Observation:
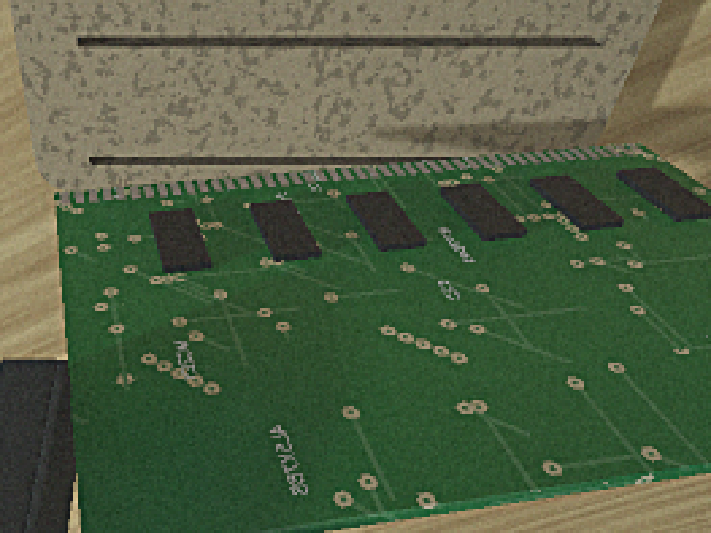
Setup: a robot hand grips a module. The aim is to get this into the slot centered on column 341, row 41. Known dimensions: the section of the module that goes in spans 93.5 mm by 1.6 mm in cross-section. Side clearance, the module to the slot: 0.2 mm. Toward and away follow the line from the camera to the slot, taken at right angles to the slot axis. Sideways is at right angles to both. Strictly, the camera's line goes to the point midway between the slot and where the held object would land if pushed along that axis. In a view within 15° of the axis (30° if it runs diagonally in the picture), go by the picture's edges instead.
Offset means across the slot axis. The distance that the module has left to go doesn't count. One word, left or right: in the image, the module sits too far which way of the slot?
left
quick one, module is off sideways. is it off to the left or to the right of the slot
to the left
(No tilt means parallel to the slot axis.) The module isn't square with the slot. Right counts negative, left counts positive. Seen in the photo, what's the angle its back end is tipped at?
-9°
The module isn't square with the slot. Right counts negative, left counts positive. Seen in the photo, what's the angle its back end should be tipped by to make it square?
9°
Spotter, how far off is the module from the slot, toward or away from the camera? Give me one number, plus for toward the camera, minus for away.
-6.7 mm
